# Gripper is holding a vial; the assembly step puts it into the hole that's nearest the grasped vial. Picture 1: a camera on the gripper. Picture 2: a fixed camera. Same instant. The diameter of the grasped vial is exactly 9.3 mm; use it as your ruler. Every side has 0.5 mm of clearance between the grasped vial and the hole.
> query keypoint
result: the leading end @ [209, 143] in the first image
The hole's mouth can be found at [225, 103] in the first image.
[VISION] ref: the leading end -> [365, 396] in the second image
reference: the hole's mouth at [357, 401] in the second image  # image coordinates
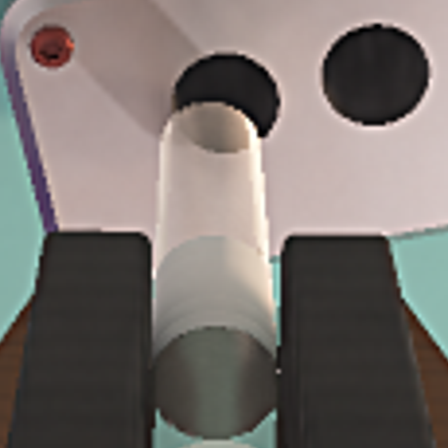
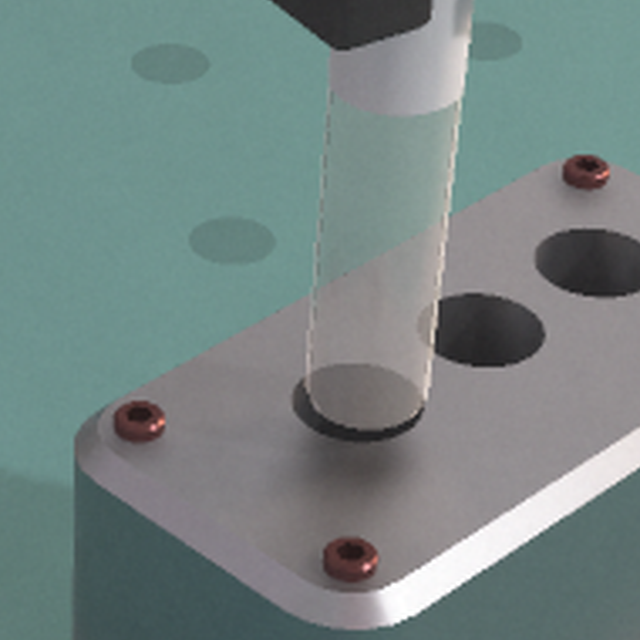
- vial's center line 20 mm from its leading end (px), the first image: [212, 247]
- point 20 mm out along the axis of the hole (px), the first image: [230, 200]
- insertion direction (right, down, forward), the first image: [-0.01, -0.35, 0.94]
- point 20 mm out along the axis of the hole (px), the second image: [378, 177]
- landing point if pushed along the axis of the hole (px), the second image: [362, 426]
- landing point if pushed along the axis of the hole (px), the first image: [209, 131]

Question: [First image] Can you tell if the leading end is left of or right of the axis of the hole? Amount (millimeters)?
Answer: 1.6 mm left

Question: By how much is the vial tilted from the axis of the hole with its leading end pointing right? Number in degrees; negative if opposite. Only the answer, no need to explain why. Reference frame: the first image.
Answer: 0

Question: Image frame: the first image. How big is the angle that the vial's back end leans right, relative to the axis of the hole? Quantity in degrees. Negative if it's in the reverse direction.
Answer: 0

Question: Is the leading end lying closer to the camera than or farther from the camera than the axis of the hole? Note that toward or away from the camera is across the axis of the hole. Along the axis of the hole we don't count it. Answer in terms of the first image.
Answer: farther

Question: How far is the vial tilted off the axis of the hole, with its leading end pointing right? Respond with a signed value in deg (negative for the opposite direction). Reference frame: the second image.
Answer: 0
